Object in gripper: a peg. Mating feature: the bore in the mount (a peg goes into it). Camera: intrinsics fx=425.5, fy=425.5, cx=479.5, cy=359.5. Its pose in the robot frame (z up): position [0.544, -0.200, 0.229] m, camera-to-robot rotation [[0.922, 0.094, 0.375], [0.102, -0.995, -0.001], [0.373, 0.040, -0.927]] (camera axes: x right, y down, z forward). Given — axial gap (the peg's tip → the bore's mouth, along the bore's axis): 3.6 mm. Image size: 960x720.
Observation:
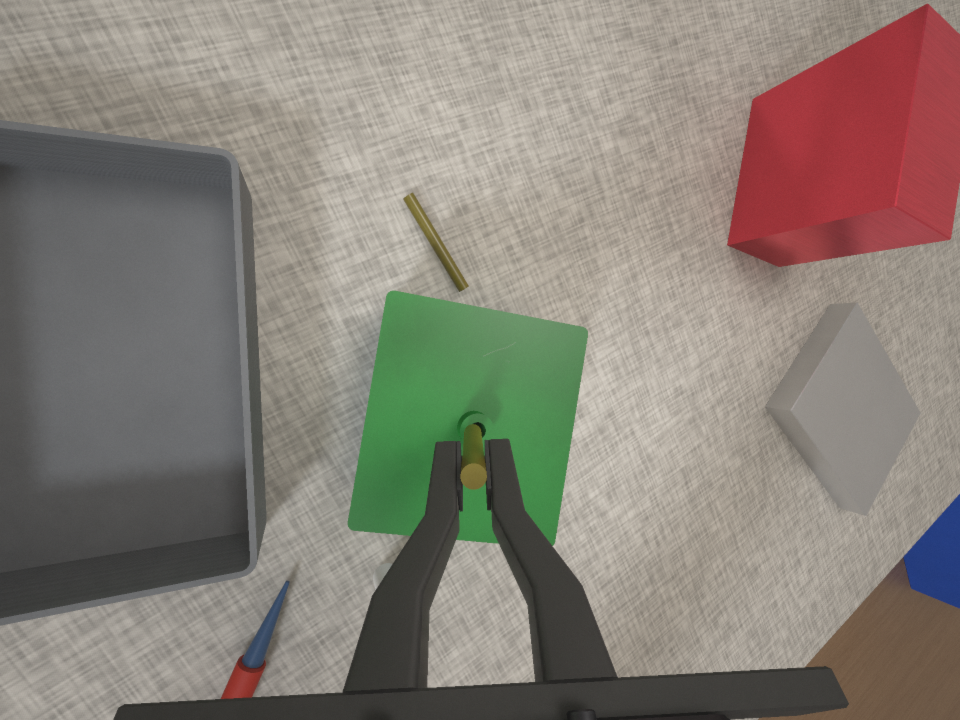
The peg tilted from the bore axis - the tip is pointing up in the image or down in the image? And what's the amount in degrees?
1° up

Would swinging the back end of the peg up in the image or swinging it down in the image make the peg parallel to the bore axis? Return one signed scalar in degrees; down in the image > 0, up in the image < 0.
-1

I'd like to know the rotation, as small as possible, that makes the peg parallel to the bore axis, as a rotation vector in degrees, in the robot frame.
[-2, 9, 0]

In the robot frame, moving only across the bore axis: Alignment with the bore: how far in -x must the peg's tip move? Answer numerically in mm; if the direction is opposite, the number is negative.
-2.3

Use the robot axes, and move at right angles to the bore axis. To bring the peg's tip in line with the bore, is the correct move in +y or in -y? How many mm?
0.2 mm +y

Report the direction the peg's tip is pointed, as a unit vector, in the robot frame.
[0.35, 0.02, -0.94]

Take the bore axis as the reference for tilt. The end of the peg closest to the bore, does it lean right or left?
It leans right.

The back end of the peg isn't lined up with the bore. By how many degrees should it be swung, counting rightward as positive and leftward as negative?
+9°
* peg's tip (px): (472, 432)
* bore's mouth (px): (477, 430)
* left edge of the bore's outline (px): (468, 431)
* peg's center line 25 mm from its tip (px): (473, 447)
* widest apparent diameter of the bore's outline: 18 px
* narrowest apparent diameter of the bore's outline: 17 px
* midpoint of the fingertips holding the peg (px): (473, 452)
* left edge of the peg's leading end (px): (464, 432)
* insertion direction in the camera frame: [-0.18, -0.01, 0.98]
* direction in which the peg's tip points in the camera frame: [-0.02, -0.02, 1.00]
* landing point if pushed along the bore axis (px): (471, 431)
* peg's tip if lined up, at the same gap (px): (478, 432)
